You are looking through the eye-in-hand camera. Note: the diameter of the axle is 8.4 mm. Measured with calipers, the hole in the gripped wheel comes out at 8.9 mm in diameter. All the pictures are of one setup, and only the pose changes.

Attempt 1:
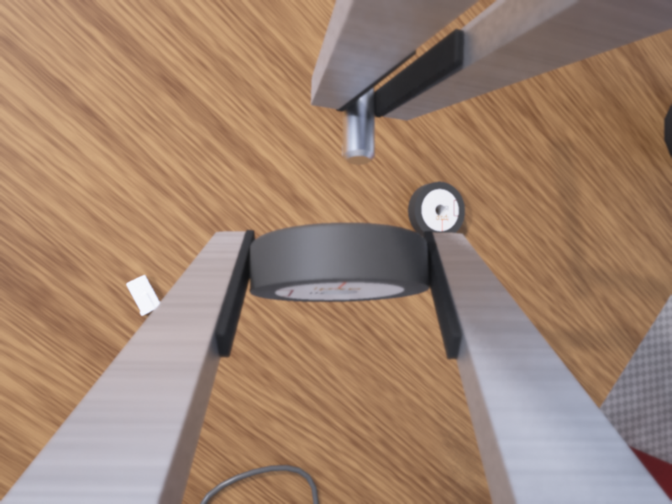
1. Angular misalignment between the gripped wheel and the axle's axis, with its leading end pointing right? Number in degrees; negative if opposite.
-2

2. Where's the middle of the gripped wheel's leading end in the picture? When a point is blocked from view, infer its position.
(338, 244)

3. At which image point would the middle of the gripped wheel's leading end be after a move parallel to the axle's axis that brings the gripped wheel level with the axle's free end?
(339, 160)

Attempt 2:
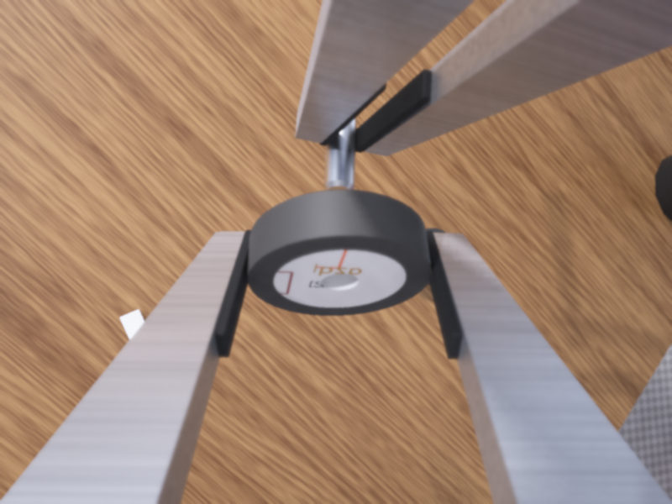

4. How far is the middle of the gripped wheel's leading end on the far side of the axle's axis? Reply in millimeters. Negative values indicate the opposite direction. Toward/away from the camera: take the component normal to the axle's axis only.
-7.0

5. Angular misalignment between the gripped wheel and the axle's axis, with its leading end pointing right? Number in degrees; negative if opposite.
-4

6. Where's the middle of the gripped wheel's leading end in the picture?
(337, 238)

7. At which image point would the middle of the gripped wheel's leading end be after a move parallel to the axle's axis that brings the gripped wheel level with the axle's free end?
(340, 179)

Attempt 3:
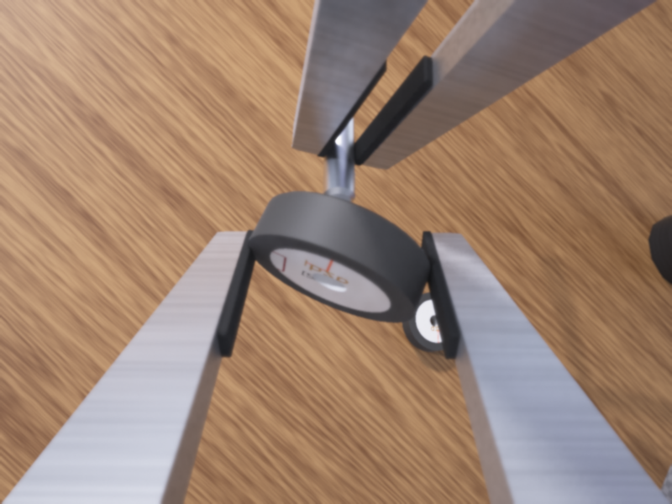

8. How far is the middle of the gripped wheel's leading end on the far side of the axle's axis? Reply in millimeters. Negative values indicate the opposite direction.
1.4

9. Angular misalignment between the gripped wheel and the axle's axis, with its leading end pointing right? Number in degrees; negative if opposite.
22

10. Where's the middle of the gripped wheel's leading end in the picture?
(347, 240)

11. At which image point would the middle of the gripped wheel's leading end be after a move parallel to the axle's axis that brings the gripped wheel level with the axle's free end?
(347, 203)

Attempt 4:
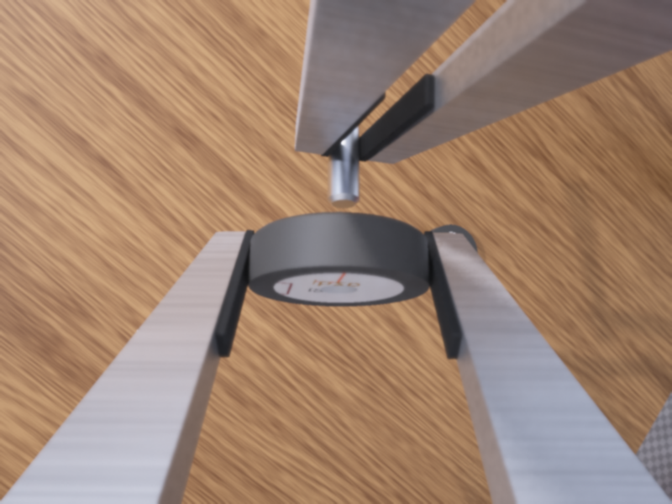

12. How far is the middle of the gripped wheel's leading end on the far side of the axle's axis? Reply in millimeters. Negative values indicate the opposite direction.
-1.6

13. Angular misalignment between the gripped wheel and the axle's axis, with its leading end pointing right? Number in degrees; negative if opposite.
0

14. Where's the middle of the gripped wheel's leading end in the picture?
(339, 242)

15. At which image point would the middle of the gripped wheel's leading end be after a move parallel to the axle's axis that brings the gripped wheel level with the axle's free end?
(339, 201)

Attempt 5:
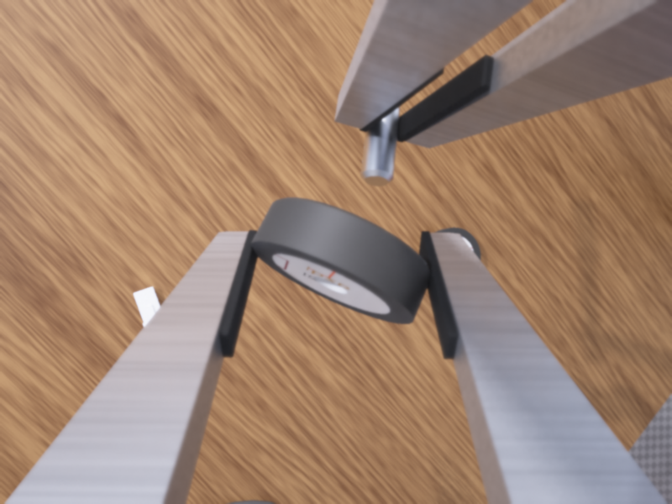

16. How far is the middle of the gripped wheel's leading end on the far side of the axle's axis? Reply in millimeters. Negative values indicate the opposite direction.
1.3

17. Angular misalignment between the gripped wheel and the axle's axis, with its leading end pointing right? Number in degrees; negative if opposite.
18

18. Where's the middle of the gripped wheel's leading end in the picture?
(350, 242)

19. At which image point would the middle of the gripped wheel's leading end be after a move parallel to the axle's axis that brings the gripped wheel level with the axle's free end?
(357, 181)

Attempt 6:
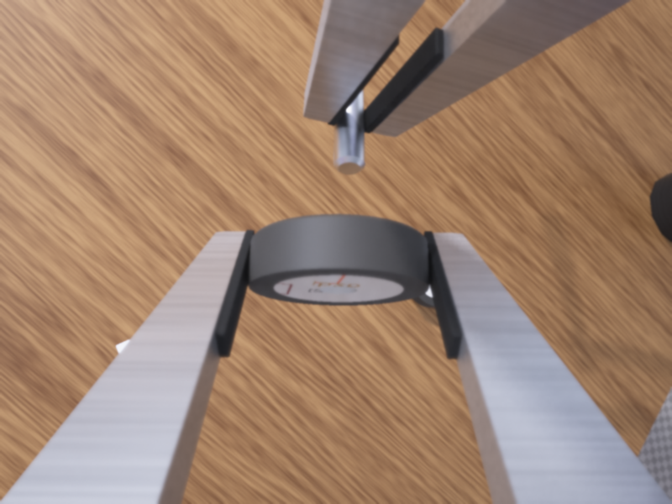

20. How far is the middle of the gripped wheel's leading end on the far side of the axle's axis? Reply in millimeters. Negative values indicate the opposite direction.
0.3

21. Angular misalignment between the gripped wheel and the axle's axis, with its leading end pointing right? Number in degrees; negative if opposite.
0

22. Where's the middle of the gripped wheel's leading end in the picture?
(339, 243)

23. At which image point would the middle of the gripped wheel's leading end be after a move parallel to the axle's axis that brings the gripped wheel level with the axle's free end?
(339, 169)

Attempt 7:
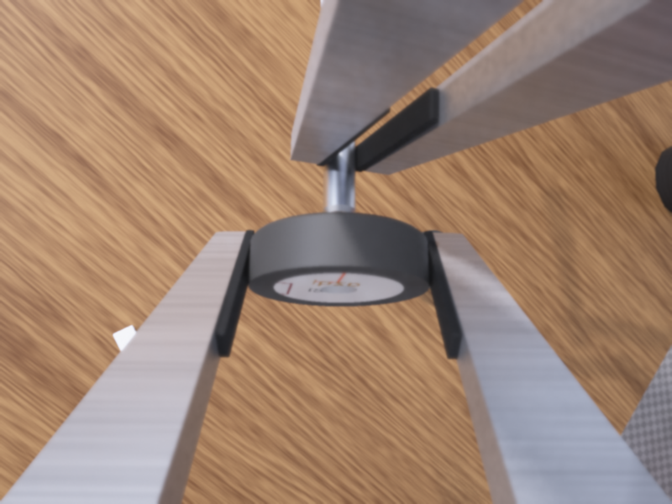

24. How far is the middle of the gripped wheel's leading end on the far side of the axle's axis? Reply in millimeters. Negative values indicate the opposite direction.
0.0

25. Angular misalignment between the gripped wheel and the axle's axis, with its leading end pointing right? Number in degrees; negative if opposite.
0

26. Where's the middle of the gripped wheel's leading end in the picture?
(339, 242)

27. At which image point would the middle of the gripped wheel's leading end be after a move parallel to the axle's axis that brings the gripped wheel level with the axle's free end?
(339, 215)
